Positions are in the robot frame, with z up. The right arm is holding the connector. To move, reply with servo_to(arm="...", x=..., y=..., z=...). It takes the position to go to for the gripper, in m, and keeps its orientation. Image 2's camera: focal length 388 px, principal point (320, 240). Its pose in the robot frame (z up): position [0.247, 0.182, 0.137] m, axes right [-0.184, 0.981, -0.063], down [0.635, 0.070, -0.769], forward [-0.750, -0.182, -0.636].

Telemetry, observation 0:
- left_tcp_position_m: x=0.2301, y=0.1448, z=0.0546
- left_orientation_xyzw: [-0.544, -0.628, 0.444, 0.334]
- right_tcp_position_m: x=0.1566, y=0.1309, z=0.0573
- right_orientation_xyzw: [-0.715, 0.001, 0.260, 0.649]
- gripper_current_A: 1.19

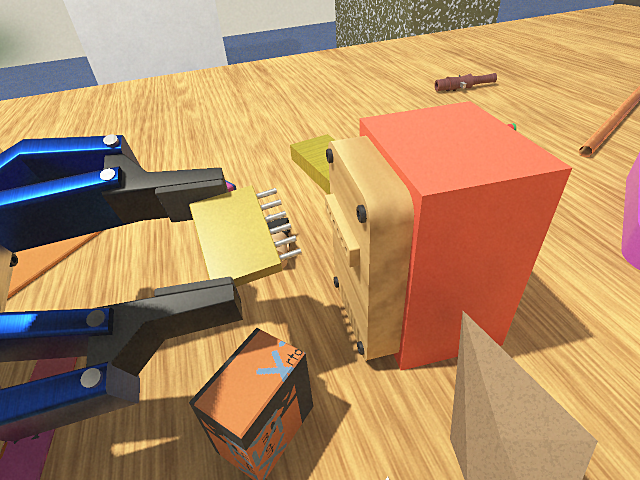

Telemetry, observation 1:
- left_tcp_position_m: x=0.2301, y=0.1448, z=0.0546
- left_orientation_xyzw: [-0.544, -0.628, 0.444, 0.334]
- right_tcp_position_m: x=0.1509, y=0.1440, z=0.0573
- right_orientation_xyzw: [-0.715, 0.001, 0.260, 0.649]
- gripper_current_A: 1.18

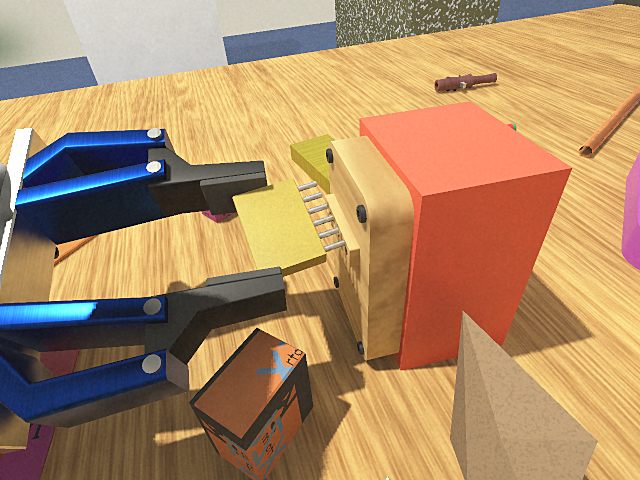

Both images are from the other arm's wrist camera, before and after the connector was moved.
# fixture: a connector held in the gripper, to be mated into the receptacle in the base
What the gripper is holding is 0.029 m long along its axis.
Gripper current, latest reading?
1.18 A
